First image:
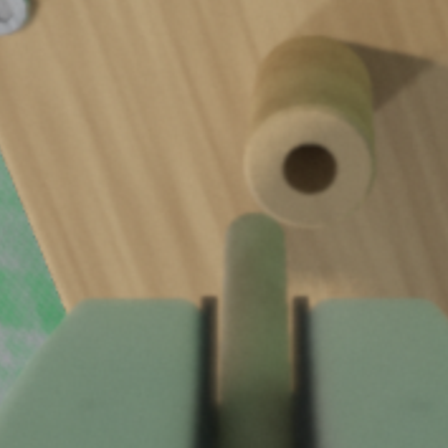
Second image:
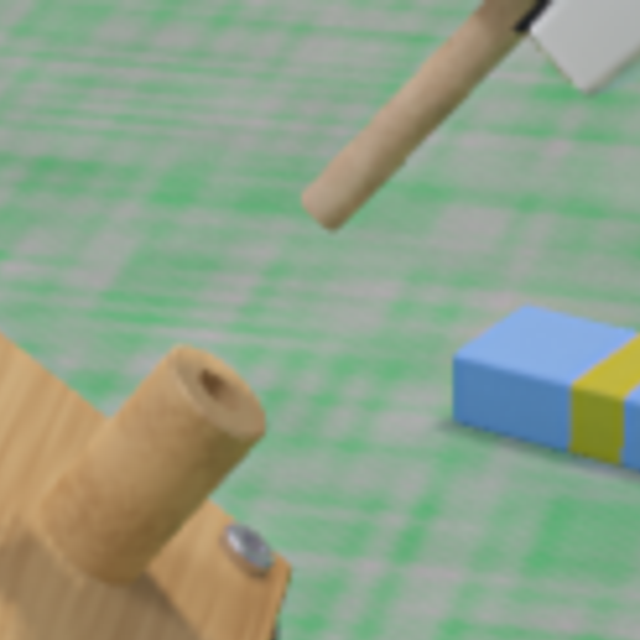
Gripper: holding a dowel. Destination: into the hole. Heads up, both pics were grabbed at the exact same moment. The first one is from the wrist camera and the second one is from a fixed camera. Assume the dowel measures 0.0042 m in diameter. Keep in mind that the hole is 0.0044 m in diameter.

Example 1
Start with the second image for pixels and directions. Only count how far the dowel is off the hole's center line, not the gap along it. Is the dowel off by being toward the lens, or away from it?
Away from the lens, 1.9 mm.

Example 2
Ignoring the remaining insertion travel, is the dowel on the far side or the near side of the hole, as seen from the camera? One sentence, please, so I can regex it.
It is on the far side.

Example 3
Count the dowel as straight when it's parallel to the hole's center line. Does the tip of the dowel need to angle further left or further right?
Further right
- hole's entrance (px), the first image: [309, 168]
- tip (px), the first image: [254, 240]
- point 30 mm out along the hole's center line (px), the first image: [305, 344]
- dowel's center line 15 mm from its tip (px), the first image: [255, 334]
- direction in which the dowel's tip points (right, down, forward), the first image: [0.03, -0.32, 0.95]
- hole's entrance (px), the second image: [220, 390]
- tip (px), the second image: [320, 212]
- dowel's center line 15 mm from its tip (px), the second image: [442, 84]
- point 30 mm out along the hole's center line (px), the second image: [447, 132]
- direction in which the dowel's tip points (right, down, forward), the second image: [-0.68, 0.56, 0.48]
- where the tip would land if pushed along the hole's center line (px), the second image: [195, 355]
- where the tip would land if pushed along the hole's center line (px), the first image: [263, 153]

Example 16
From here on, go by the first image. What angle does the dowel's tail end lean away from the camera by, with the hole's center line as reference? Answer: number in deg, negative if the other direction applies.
-1
